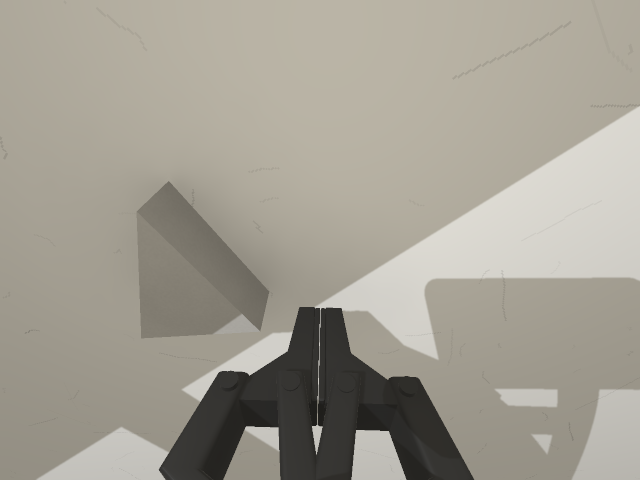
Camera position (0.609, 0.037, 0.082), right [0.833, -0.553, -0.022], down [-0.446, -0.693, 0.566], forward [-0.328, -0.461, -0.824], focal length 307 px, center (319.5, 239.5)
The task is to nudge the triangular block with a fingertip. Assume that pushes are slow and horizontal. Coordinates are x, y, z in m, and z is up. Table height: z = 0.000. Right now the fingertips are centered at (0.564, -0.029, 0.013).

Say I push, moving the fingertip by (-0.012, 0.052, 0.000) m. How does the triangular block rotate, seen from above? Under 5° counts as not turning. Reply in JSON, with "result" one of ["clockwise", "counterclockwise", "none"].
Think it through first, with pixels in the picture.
The push goes from (320, 321) to (177, 227).
In the picture, it goes mostly left.
The center of mass is at (193, 280). Projected to the push's height, it's at (189, 289).
The push's line passes above the center of mass.
Pushing left, above the center of mass, turns it counterclockwise.
Answer: {"result": "counterclockwise"}

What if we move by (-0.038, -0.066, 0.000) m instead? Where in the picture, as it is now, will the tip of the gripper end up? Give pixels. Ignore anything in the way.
(329, 429)

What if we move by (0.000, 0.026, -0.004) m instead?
(273, 262)

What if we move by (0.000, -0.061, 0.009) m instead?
(403, 426)

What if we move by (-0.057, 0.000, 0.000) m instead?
(200, 373)

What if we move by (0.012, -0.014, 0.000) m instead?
(372, 332)

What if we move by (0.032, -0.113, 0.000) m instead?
(510, 433)

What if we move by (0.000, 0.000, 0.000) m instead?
(320, 321)
